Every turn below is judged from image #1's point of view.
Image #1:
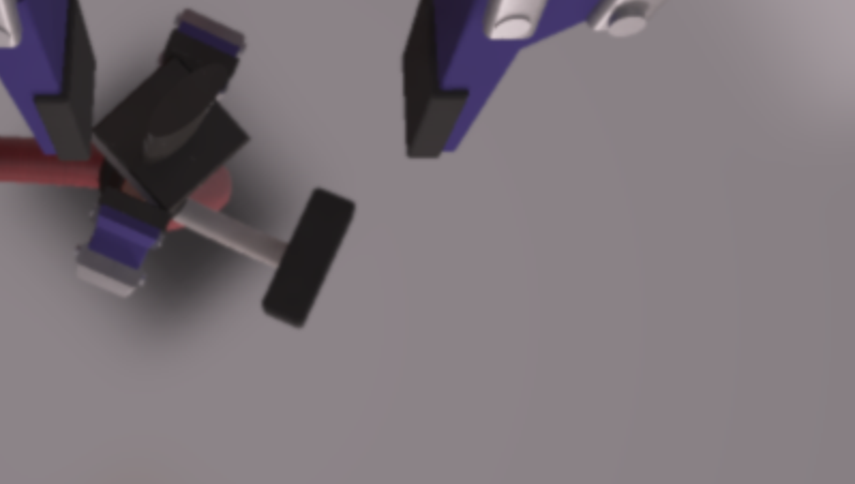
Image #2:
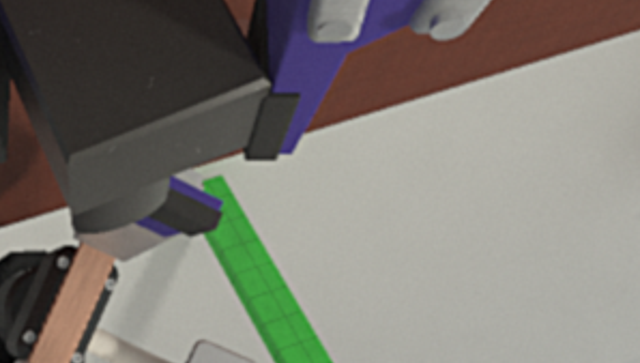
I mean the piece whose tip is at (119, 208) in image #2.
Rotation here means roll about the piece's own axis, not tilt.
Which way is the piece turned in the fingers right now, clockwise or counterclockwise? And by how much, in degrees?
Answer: clockwise, 24°
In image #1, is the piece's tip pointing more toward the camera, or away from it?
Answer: toward
